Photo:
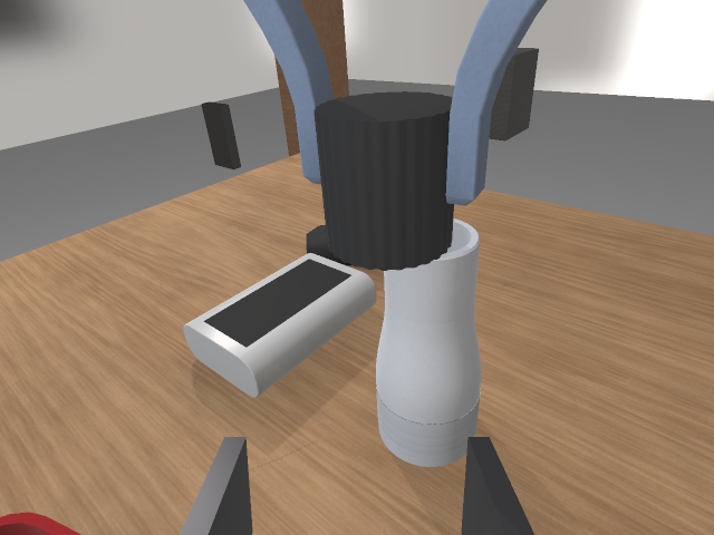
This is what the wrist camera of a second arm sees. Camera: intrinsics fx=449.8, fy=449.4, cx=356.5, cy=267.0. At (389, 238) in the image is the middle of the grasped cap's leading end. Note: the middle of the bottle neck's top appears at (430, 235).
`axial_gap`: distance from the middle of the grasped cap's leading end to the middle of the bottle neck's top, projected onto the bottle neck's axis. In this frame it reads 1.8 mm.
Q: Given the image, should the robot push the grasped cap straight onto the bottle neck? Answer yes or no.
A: No. Move the grasped cap 10 mm to the right and 5 mm away from the viewer. Then slide it straight on.
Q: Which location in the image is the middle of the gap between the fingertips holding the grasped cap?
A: (388, 189)
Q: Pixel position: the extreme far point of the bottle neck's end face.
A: (429, 215)
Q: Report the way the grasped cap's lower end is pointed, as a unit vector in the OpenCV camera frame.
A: [0.06, 0.86, 0.51]
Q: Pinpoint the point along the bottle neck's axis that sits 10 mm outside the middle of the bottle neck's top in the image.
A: (431, 197)
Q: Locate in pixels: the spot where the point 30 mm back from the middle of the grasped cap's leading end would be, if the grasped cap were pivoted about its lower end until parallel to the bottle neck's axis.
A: (385, 111)
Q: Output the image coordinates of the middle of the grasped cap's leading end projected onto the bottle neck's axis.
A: (430, 228)
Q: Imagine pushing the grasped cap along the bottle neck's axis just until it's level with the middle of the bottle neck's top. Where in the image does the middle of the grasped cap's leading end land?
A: (389, 245)
